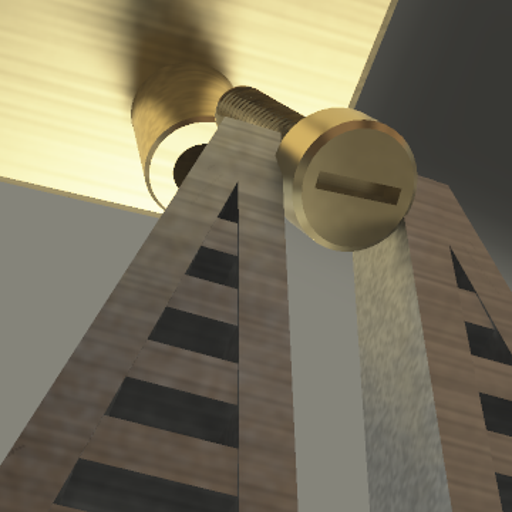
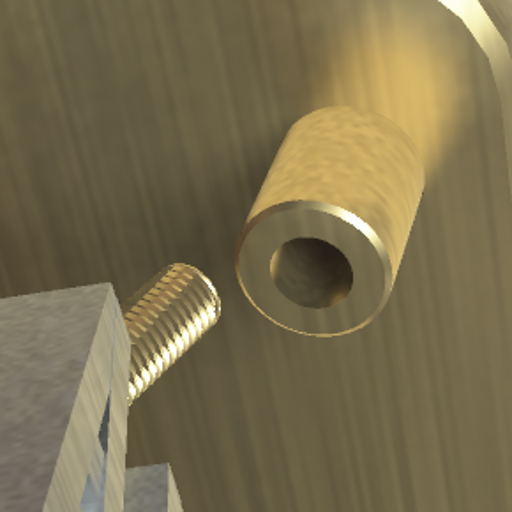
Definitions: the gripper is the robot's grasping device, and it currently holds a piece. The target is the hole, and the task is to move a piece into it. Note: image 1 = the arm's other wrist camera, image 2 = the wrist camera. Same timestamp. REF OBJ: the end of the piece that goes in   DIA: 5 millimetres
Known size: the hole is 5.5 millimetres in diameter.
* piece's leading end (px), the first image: [240, 112]
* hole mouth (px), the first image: [203, 171]
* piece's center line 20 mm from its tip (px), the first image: [333, 172]
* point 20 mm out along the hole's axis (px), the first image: [239, 288]
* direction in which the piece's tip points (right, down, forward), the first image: [-0.35, -0.26, 0.90]
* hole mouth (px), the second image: [311, 273]
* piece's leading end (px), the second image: [189, 296]
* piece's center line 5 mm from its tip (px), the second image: [148, 333]
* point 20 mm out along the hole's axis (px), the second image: [235, 470]
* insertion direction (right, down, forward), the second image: [0.23, -0.62, 0.75]
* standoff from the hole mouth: 3.0 mm
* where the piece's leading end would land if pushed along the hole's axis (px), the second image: [201, 270]
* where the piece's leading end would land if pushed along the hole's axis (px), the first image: [235, 98]
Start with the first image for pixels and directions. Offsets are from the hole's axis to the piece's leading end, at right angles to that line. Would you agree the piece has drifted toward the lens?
Yes
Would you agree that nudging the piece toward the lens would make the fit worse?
Yes
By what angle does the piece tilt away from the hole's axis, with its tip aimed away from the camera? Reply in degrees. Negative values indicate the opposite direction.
7
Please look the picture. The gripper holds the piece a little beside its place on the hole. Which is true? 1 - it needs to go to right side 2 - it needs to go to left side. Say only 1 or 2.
2
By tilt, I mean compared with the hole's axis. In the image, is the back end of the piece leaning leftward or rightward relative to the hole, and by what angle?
Rightward, 13°
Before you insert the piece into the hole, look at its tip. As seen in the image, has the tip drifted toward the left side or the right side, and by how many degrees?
The left side, 13 degrees
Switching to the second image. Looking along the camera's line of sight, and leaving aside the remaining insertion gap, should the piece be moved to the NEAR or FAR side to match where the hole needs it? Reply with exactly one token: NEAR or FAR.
NEAR
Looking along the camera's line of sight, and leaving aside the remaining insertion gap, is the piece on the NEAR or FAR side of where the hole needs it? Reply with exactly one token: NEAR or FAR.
FAR
